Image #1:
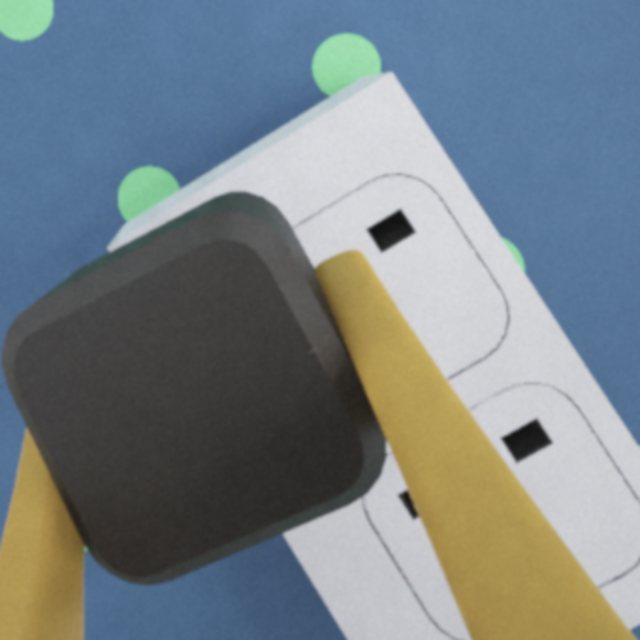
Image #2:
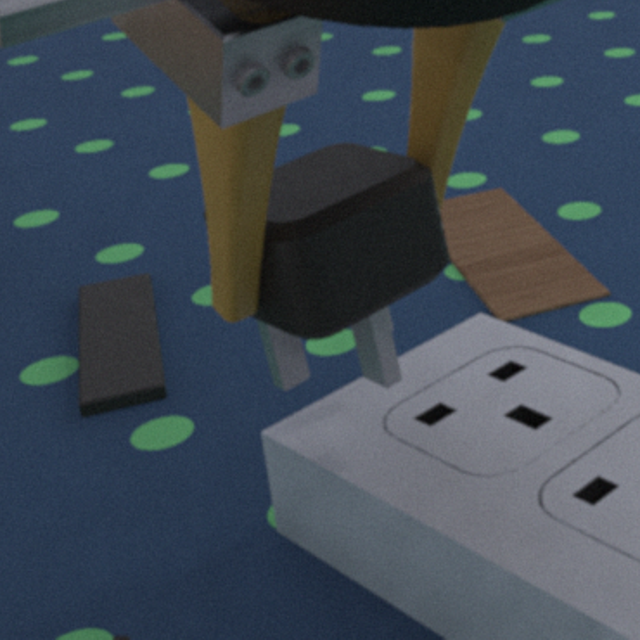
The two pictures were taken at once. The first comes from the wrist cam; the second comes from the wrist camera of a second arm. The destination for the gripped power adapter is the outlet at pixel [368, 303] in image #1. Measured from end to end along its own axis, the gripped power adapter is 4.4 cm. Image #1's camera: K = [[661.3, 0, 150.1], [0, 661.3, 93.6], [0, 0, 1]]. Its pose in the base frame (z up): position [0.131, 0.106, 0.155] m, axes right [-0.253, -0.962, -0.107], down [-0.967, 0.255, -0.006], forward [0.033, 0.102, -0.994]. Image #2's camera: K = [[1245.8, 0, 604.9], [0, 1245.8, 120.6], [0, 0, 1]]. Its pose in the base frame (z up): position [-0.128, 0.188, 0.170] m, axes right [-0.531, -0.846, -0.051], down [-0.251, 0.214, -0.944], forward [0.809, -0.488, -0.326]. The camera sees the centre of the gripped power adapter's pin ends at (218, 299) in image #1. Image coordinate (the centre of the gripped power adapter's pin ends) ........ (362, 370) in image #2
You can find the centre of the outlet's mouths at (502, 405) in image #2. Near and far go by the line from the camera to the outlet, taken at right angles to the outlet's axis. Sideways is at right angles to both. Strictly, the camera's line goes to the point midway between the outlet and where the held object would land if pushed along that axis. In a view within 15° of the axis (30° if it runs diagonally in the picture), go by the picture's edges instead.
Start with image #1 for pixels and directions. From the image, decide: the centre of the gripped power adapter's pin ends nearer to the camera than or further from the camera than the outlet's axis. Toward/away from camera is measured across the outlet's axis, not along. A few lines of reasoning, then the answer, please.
Image #1: tip at (218, 299), outlet at (368, 303)
Image #2: tip at (362, 370), outlet at (502, 405)
Let g be the gap along the axis, d the offset away from image #1's camera, and s the offset to the right in image #1
s ≈ -25.3 mm
In image #1 it looks -13.7 mm out along the axis: 0.35 g + 0.9 d + 0.25 s = -13.7
In image #2 it looks 10.4 mm out along the axis: 0.85 g - 0.45 d + 0.26 s = 10.4
Solving: g = 13.0 mm, d = -13.2 mm
So: nearer
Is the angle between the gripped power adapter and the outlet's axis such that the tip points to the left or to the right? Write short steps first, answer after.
Tip at (218, 299)
30 mm back along its center line: (195, 363)
If it were straight, that would be at (217, 369)
The difference has a component of 18.9 px to the left
At about 7.55 px/mm, that's 18.9 / 7.55 = 2.5 mm
Its back end leans asin(2.5 / 30) = 5° that way, so its tip points to the right
So: right
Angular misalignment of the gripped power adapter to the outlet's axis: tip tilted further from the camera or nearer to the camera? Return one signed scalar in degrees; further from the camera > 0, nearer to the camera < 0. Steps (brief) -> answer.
Tip at (218, 299)
30 mm back along its center line: (195, 363)
If it were straight, that would be at (217, 369)
The difference has a component of 11.7 px nearer to the camera
At about 7.76 px/mm, that's 11.7 / 7.76 = 1.5 mm
Its back end leans asin(1.5 / 30) = 3° that way, so its tip points further from the camera
So: 3
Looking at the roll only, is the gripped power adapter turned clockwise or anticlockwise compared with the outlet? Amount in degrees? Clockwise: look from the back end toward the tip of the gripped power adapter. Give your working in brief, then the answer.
Across its tip, its midline runs from (187, 240) to (250, 360)
Matched to the outlet, that would run from (184, 242) to (254, 358)
So it's rolled about 3° clockwise
So: clockwise, 3°
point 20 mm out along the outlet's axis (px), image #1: (395, 341)
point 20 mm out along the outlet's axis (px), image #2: (495, 323)
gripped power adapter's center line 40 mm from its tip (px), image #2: (319, 196)
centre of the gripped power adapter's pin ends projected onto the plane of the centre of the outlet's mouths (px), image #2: (369, 424)
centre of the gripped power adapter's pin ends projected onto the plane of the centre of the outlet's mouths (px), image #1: (218, 279)
